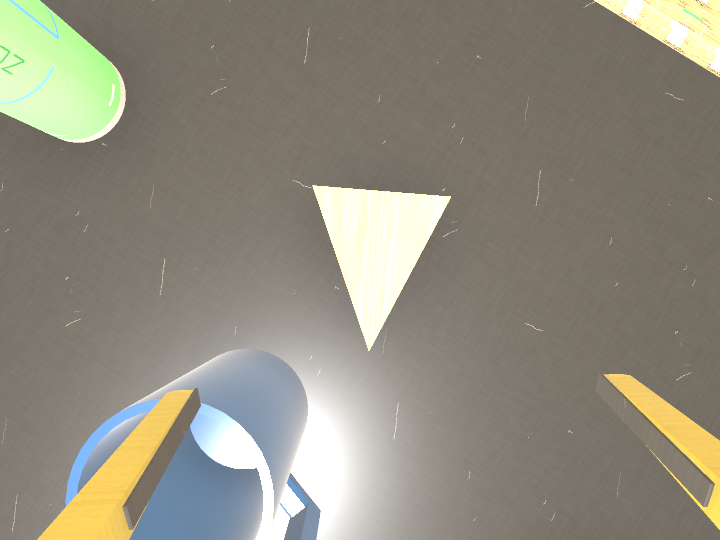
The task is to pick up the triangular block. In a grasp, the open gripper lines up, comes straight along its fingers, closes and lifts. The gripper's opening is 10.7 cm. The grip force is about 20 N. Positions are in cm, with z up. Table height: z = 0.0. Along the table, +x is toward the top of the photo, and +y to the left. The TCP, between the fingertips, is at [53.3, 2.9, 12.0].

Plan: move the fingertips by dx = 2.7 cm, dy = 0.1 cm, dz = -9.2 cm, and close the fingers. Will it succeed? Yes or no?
No

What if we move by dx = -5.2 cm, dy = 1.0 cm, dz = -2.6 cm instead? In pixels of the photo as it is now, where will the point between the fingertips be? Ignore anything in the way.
[360, 525]

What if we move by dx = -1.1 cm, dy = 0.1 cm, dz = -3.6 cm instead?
[385, 392]

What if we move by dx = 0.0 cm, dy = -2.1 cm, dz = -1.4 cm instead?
[464, 376]

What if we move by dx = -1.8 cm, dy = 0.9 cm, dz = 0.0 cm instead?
[364, 458]

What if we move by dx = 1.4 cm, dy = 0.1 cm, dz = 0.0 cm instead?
[395, 337]

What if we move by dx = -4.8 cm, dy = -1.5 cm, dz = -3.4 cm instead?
[430, 500]

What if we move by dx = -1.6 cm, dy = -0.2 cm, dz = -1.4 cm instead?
[400, 429]
